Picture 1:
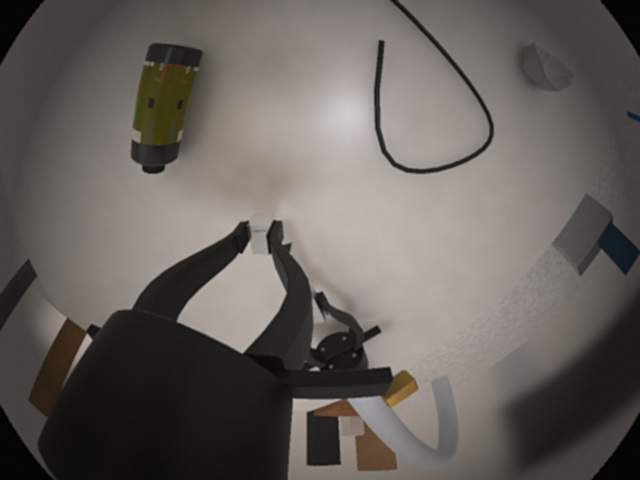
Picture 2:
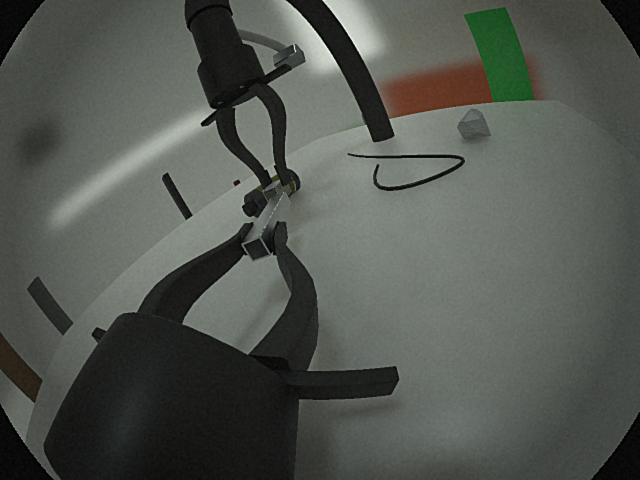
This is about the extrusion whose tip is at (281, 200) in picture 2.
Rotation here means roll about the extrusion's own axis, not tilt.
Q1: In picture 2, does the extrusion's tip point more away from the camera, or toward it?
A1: Away
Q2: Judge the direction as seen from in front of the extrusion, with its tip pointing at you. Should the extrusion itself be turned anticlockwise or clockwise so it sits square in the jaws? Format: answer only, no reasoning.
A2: Anticlockwise
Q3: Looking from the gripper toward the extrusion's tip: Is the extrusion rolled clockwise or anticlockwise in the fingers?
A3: Anticlockwise
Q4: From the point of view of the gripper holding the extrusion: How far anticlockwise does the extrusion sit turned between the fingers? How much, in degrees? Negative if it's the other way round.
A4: 21
